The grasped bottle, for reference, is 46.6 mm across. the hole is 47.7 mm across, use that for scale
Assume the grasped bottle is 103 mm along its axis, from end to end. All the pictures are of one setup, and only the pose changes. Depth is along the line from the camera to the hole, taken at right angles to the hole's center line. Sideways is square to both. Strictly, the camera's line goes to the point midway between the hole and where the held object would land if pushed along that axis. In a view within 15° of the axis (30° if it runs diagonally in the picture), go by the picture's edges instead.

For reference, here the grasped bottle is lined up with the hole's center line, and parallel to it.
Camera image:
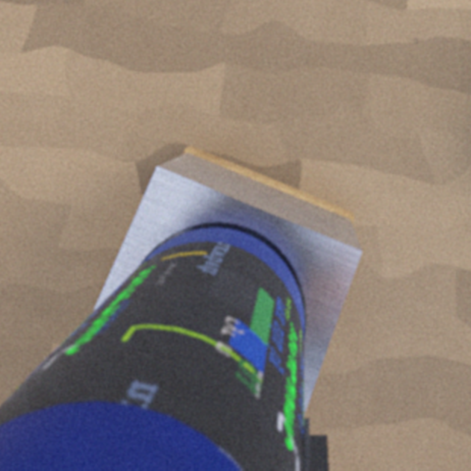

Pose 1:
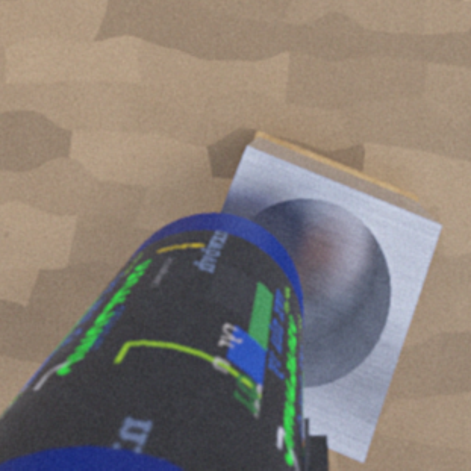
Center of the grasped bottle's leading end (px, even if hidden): (211, 303)
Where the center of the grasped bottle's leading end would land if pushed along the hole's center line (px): (217, 291)

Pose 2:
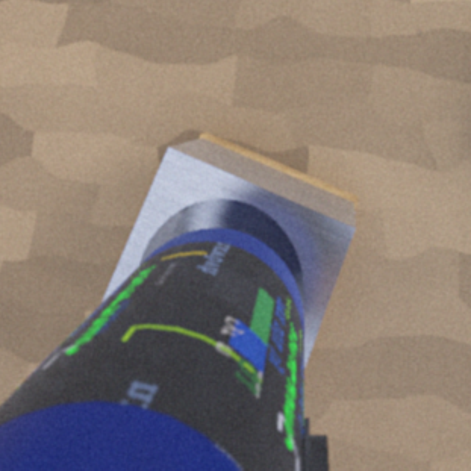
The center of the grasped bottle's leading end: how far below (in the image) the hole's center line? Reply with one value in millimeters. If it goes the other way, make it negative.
3.7
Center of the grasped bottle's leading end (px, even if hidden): (212, 323)
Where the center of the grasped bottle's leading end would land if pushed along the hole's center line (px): (224, 302)

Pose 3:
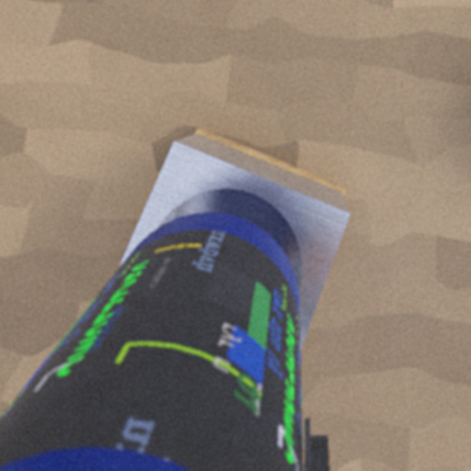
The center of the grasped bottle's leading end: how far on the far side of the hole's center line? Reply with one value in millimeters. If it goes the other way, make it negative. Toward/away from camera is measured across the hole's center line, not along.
0.0
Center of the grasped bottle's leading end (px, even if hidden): (207, 303)
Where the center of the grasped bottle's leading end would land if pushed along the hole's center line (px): (222, 271)

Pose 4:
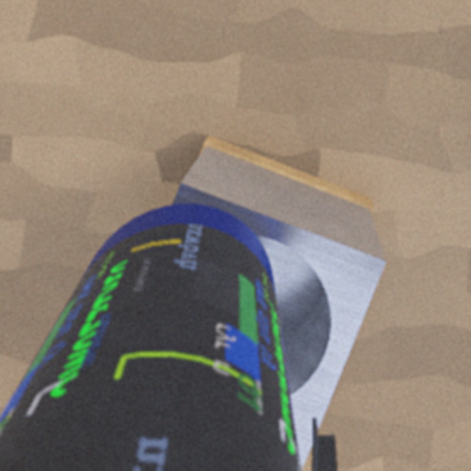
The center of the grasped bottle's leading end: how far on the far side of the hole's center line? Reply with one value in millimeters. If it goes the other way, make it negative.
-7.6
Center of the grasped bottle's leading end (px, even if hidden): (181, 292)
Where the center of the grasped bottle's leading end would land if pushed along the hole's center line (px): (187, 278)

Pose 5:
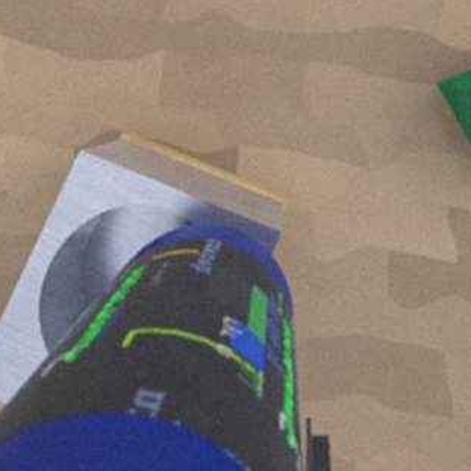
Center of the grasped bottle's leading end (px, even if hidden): (201, 318)
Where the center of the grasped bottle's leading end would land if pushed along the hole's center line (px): (204, 309)
